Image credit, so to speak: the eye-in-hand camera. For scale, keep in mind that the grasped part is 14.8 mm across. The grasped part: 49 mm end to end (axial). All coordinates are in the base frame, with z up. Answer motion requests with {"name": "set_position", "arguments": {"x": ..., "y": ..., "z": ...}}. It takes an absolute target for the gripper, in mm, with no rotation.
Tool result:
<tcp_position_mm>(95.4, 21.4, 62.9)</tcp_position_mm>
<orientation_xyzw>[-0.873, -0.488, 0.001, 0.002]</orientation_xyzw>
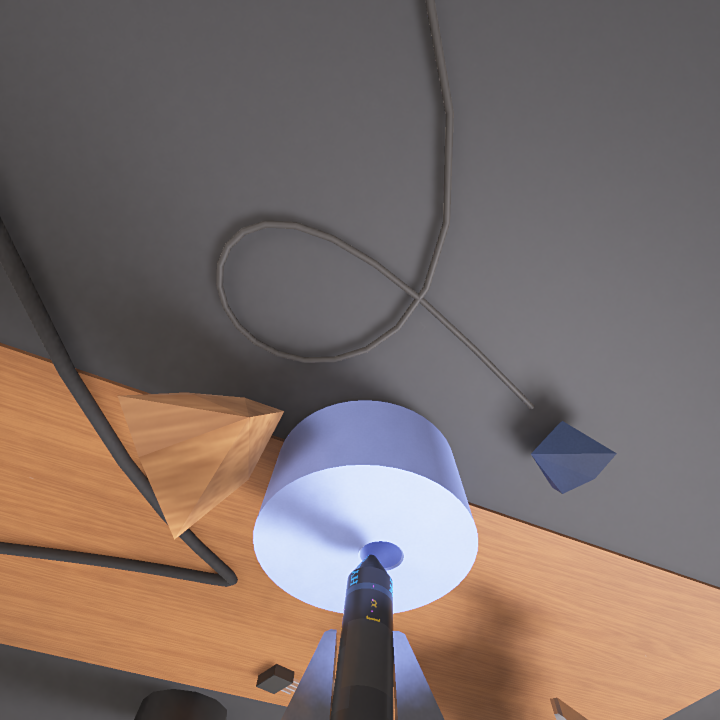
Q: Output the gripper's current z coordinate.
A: 62.9
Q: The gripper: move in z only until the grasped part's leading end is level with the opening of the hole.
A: {"name": "set_position", "arguments": {"x": 95.4, "y": 21.4, "z": 60.4}}
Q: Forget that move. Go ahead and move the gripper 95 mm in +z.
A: {"name": "set_position", "arguments": {"x": 95.4, "y": 21.4, "z": 157.9}}
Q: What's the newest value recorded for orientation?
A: [-0.873, -0.488, 0.001, 0.002]
